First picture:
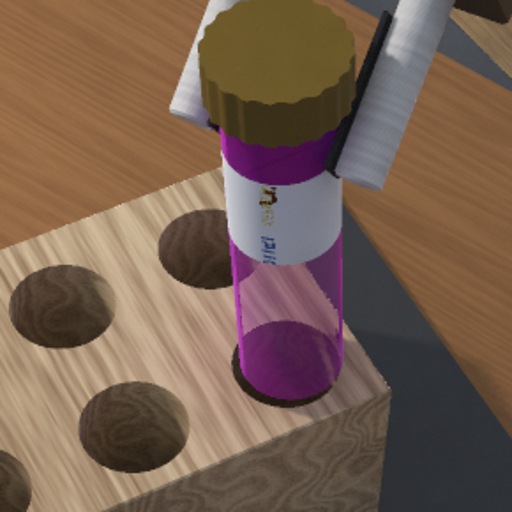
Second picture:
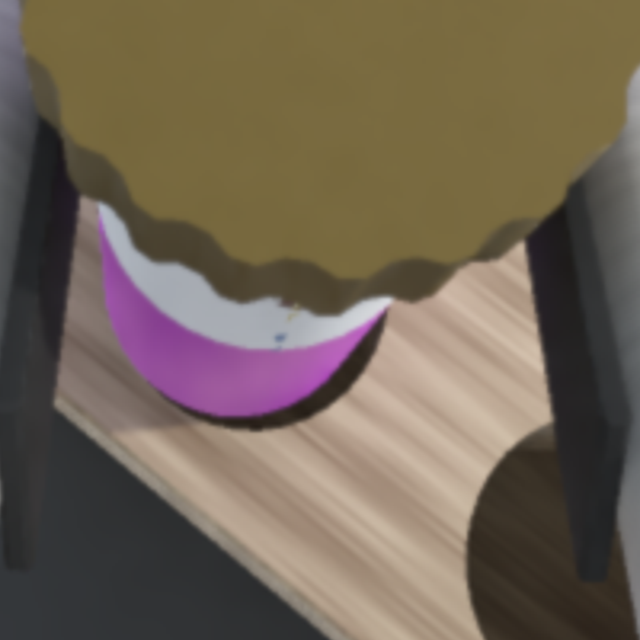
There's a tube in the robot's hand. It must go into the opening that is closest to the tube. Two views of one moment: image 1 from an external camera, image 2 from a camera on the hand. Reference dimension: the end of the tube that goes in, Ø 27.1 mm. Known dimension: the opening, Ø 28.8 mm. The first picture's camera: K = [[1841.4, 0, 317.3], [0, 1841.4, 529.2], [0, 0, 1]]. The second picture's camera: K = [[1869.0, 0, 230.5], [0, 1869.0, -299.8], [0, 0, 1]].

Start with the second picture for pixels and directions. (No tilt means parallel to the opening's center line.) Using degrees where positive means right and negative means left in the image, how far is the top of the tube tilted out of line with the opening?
3°
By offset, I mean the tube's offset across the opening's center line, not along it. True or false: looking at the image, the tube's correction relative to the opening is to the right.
True
